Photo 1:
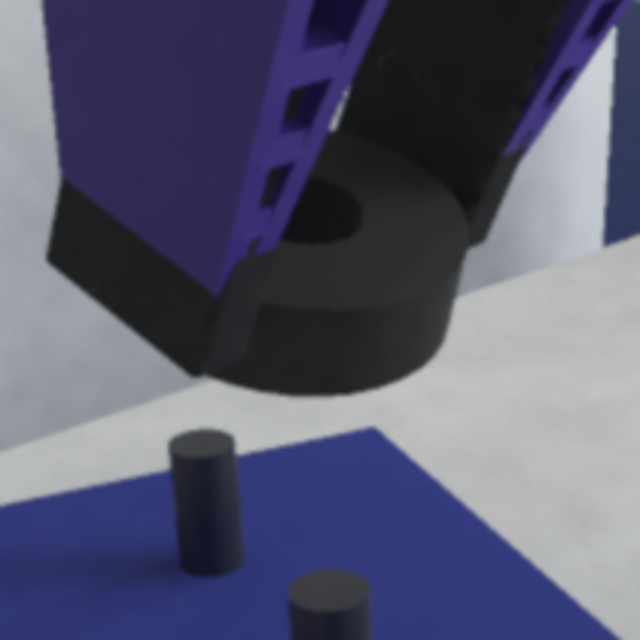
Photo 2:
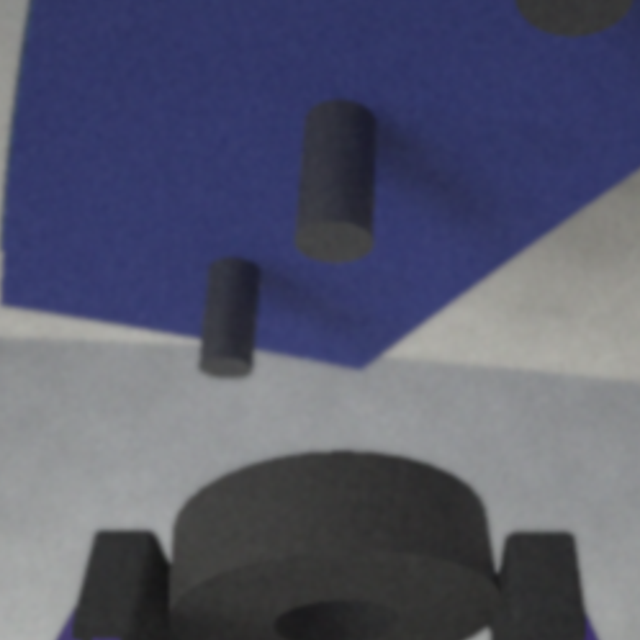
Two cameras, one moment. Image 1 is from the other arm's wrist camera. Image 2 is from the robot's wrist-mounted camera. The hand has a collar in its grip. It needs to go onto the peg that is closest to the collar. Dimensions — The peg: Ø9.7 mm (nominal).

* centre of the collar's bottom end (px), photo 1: (286, 294)
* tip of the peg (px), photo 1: (328, 589)
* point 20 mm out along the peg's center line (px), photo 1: (322, 433)
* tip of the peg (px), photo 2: (334, 243)
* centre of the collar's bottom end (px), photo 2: (330, 536)
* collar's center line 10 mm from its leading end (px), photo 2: (335, 620)
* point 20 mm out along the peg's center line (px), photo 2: (327, 395)
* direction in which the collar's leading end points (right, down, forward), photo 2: [-0.10, -0.85, 0.52]
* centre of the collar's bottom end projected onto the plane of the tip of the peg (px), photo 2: (339, 258)
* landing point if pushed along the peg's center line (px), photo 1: (301, 581)
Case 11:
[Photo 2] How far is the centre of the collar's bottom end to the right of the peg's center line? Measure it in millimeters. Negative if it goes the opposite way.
0.7
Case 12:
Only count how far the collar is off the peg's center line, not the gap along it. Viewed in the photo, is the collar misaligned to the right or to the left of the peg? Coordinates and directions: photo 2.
Right
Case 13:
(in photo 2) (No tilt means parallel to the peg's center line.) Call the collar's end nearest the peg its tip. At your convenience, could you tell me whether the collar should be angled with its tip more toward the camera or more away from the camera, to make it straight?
Toward
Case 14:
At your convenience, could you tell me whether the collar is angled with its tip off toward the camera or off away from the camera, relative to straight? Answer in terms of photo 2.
Away
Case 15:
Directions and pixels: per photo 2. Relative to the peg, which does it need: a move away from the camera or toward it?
toward
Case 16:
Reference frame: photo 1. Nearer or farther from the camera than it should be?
farther
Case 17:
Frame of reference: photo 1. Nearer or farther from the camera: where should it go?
nearer
